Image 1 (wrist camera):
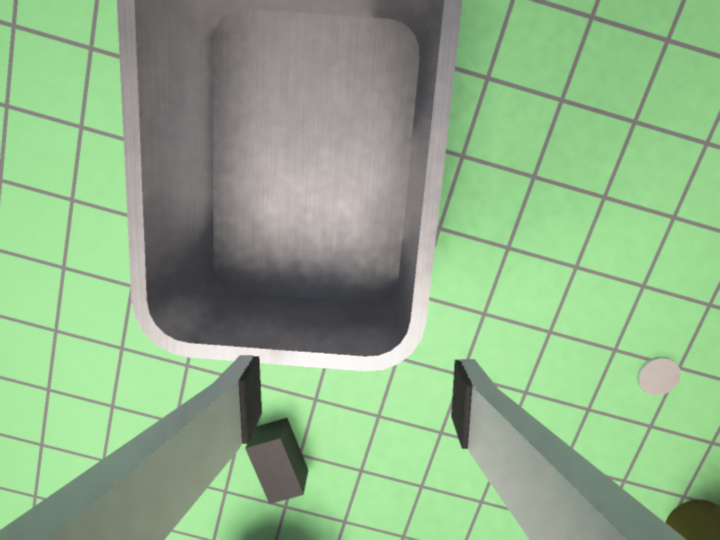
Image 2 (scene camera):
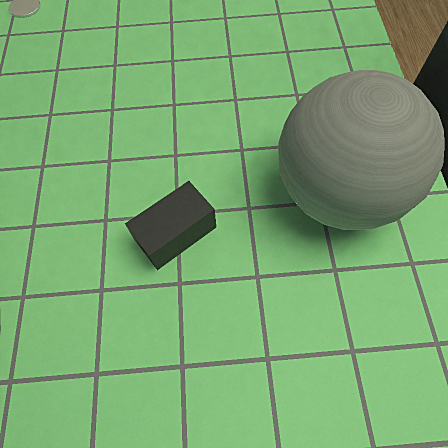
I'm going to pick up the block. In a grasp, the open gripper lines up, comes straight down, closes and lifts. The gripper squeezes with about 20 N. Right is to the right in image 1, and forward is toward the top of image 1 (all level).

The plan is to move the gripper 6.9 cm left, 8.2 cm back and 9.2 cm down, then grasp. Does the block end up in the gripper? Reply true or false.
true

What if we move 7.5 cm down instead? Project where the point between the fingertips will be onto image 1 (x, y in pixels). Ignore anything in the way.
(361, 314)

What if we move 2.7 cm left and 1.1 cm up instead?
(271, 401)

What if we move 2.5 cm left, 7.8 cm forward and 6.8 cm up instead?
(170, 121)

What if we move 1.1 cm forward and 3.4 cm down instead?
(358, 321)
